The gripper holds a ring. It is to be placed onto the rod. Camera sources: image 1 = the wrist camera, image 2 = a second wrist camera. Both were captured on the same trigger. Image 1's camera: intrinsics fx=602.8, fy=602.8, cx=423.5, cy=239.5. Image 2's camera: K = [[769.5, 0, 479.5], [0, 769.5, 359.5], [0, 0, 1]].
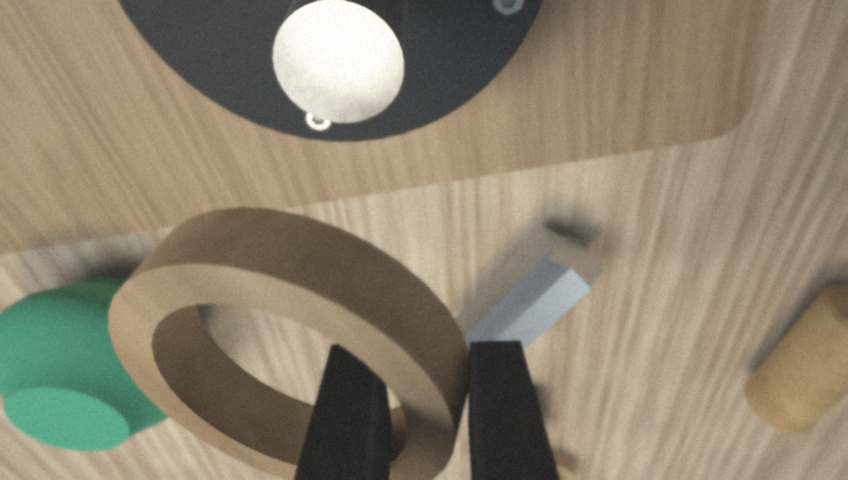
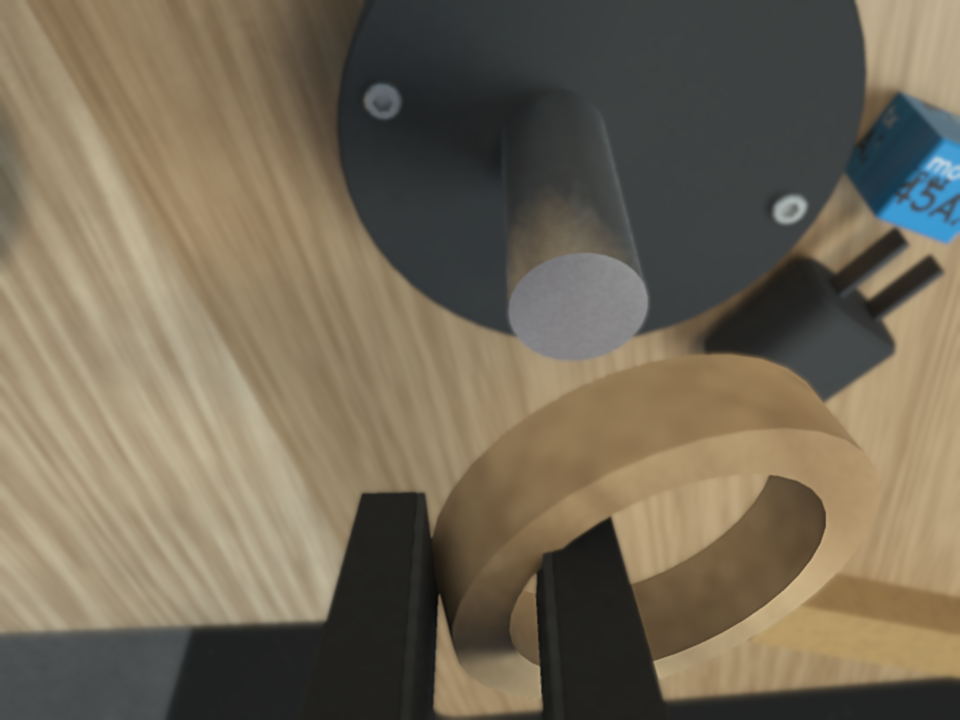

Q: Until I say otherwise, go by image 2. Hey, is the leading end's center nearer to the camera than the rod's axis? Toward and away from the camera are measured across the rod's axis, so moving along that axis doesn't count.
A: Yes
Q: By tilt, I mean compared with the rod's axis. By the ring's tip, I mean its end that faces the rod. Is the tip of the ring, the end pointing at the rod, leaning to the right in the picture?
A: No
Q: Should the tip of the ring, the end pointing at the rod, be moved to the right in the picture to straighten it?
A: Yes
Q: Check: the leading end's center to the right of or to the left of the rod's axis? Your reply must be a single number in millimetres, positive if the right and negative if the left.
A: 2.3
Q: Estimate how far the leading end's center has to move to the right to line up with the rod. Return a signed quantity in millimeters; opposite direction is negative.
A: -2.3
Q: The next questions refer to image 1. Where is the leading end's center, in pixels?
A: (309, 337)
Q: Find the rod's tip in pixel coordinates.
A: (338, 65)
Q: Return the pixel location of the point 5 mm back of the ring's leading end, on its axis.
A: (289, 376)
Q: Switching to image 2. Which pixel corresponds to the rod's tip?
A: (577, 310)
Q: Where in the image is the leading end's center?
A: (631, 507)
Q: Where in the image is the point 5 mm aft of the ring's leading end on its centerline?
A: (655, 556)
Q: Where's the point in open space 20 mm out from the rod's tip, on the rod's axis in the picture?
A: (593, 421)
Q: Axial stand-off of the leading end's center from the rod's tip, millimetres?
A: 40.1 mm
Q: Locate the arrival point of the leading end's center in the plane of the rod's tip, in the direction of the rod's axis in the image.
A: (584, 238)
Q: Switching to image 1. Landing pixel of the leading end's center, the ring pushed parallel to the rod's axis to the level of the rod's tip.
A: (346, 134)
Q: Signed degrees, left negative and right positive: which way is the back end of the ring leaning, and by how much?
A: -14.4°
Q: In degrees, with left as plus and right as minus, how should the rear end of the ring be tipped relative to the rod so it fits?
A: -14.4°
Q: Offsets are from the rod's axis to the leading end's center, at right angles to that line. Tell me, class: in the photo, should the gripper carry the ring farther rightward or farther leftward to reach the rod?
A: It should carry it farther leftward.
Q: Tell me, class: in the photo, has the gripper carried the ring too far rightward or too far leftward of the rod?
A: It has carried it too far rightward.
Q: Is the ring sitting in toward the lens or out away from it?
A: out
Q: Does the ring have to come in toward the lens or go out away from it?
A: in
